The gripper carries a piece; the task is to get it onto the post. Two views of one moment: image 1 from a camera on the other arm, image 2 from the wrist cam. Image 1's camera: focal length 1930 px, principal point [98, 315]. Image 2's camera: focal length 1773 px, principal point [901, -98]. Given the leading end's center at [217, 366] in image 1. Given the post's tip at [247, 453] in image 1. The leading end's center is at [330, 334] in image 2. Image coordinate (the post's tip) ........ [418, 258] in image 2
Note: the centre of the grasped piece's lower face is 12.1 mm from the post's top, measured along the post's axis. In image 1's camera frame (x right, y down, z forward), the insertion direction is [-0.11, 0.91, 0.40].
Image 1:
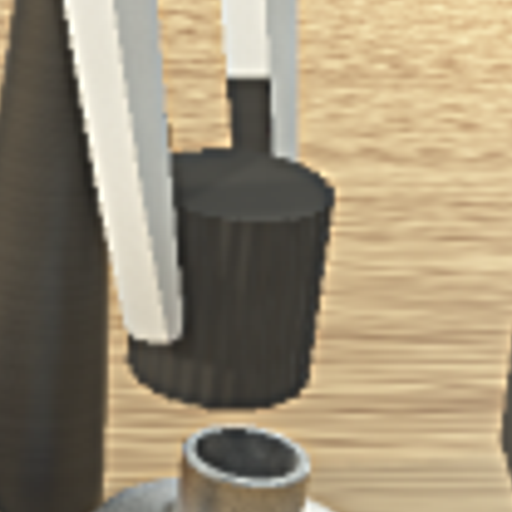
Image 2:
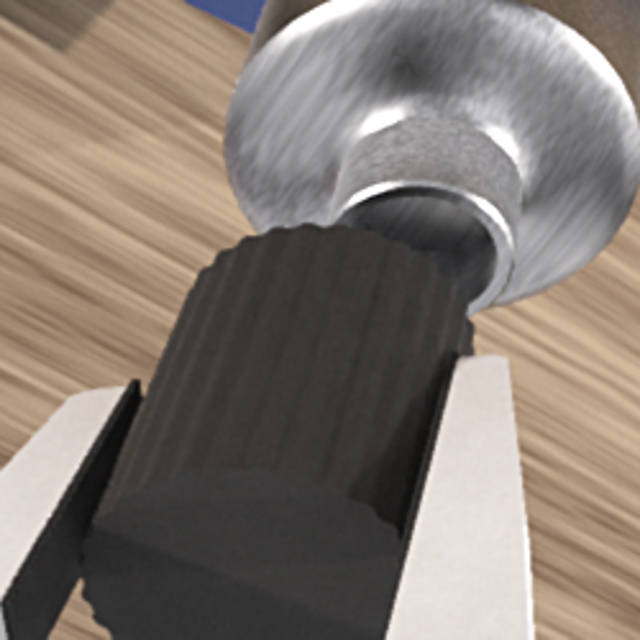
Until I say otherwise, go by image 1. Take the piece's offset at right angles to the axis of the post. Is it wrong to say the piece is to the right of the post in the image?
Yes
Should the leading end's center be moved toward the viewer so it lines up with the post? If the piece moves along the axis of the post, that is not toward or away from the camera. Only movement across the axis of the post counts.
no
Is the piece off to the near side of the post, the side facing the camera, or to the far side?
near
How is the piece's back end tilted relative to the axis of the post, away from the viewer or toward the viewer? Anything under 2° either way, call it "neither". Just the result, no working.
toward
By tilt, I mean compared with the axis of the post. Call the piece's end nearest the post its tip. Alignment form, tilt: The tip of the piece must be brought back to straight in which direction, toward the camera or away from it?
The tip must be brought back 3° toward the camera.
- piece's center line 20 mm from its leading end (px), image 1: [235, 211]
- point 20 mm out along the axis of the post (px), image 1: [270, 303]
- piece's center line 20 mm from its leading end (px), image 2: [265, 544]
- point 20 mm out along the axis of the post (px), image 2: [386, 437]
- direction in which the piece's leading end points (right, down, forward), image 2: [-0.06, -0.49, 0.87]
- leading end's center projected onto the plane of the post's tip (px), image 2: [354, 231]
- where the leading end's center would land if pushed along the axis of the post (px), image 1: [204, 457]
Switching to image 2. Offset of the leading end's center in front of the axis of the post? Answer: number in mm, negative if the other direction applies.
1.8
